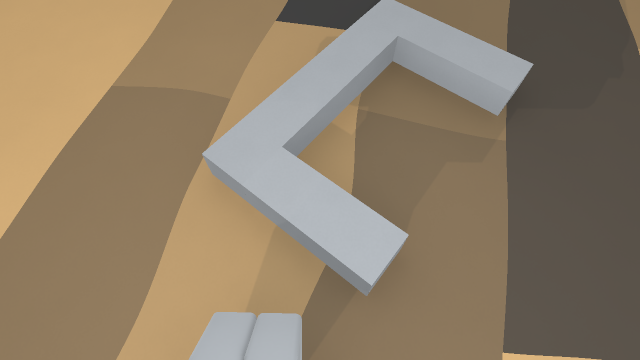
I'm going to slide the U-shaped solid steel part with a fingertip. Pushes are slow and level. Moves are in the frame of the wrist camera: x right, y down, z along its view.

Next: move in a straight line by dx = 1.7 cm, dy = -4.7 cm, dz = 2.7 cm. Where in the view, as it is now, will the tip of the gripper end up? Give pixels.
[317, 183]

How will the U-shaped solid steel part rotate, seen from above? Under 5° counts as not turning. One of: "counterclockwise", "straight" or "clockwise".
straight
